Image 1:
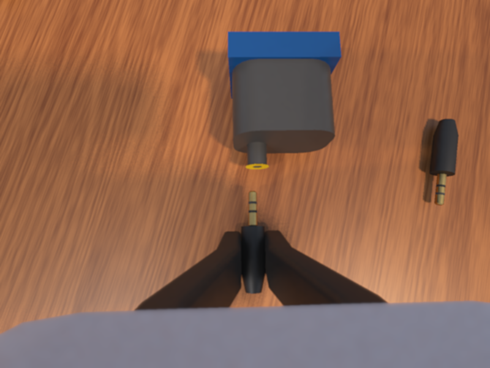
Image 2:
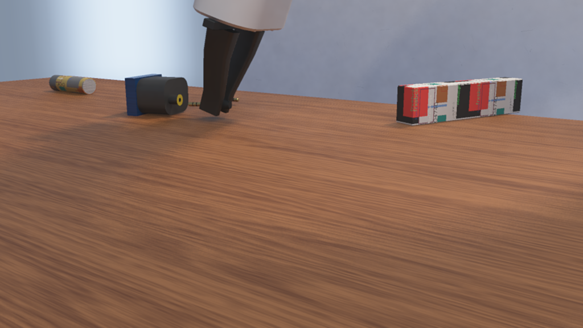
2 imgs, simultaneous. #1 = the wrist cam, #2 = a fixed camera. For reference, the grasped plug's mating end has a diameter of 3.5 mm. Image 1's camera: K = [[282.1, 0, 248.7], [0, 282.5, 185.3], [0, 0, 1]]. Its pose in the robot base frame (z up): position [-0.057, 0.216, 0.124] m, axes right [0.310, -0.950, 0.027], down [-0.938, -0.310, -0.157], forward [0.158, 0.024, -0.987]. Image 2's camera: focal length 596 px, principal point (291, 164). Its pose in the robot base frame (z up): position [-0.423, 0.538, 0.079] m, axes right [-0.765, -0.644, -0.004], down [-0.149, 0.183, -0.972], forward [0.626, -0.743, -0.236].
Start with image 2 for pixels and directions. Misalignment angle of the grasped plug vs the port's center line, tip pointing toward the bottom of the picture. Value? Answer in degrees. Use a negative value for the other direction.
1.7
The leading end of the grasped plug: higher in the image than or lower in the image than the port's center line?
Lower
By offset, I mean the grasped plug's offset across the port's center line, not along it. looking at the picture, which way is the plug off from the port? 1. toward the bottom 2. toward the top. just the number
1
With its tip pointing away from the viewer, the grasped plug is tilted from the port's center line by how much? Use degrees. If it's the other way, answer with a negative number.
1.1
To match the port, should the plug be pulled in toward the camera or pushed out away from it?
Pushed out
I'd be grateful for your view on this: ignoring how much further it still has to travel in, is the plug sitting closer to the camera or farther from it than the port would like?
closer
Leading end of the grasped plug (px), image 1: (252, 191)
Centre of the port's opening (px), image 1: (257, 166)
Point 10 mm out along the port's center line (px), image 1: (257, 191)
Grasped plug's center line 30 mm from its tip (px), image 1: (253, 268)
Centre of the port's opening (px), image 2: (179, 99)
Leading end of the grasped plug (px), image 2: (188, 104)
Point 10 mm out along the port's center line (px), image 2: (190, 100)
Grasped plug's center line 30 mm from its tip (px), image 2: (220, 104)
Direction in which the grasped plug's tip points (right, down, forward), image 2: [-0.93, -0.05, 0.37]
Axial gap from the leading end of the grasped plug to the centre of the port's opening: 9.5 mm
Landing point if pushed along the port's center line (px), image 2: (178, 103)
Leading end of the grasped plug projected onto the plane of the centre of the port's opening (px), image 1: (252, 168)
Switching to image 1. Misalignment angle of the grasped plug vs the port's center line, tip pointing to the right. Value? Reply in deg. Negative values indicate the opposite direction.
0.7
